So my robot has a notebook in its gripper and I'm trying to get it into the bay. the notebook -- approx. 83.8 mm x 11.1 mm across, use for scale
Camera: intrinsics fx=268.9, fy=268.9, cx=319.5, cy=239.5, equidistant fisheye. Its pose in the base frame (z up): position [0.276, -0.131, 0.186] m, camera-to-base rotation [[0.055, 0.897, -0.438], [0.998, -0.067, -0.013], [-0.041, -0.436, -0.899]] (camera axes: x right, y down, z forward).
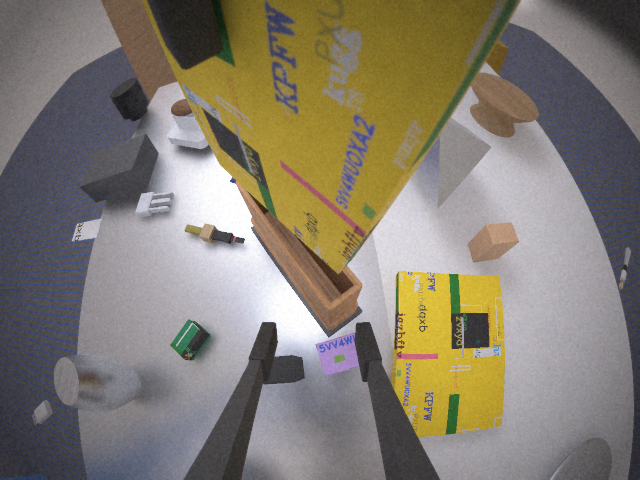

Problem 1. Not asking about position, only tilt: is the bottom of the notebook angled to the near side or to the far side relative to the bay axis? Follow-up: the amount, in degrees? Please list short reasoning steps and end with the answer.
Bottom at (280, 206)
50 mm back along its center line: (266, 143)
If it were straight, that would be at (257, 126)
The difference has a component of 17.4 px to the near side
At about 1.91 px/mm, that's 17.4 / 1.91 = 9.1 mm
Its top leans asin(9.1 / 50) = 10° that way, so its bottom points to the far side
So: Far side, 10°
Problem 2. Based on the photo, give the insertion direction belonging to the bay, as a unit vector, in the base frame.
[0.00, 0.00, -1.00]
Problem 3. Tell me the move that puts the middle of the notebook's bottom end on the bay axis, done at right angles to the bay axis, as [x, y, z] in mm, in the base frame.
[4.6, 2.8, 0.0]
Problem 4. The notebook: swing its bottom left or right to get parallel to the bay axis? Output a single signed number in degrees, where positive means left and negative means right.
-1
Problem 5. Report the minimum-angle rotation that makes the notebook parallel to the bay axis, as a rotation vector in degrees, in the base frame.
[4, -10, 0]
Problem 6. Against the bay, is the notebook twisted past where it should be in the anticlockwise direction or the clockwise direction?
anticlockwise
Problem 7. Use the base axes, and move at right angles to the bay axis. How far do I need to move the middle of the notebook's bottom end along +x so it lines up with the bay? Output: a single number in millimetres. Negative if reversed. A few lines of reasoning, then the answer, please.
Move right ≈ 1.6 mm, along [-0.25, 0.97, 0.00]
Move to the far side ≈ -5.2 mm, along [-0.97, -0.25, 0.00]
x: 1.6 × -0.25 + -5.2 × -0.97 = 4.6 mm
So: 4.6
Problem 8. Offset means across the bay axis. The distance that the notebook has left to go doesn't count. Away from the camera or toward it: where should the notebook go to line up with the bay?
Toward it
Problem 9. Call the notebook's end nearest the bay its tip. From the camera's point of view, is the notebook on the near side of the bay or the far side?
The far side.
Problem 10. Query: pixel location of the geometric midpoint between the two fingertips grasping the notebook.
(242, 26)
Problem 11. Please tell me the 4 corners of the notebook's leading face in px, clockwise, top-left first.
(219, 165), (235, 152), (354, 256), (338, 274)
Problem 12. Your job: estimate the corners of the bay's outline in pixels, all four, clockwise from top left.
(241, 182), (260, 170), (354, 284), (330, 302)
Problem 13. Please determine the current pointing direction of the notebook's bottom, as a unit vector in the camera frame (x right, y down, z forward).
[-0.04, 0.28, 0.96]
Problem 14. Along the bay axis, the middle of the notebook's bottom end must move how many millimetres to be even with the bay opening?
12.3 mm
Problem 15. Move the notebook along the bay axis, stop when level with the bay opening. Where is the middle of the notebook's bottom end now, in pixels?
(284, 219)
